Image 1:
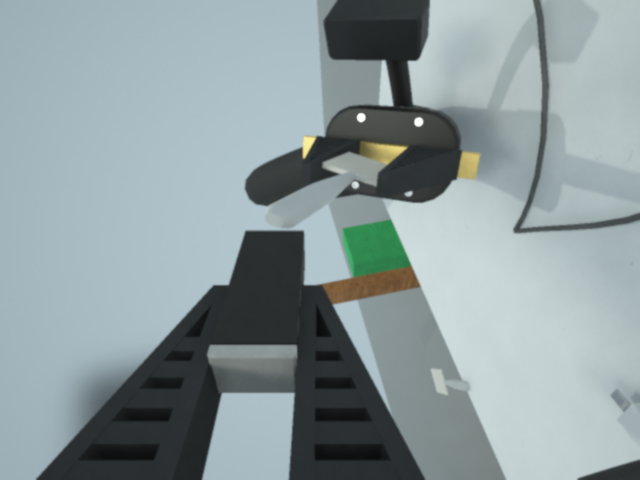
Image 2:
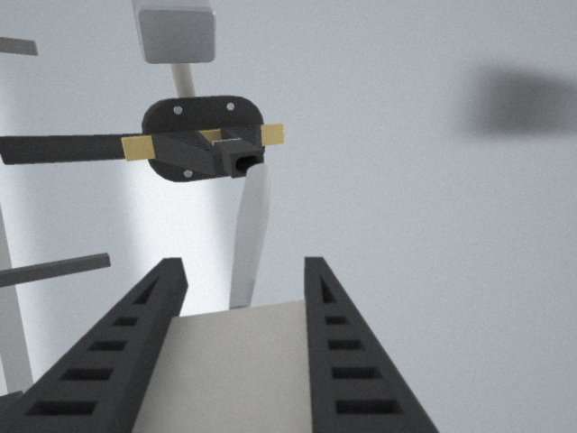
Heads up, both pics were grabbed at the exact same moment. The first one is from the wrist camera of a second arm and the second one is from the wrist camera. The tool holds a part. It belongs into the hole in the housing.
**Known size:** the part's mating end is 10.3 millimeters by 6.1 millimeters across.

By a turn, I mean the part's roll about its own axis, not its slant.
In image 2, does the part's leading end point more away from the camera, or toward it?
away
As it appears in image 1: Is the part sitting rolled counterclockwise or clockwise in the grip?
clockwise
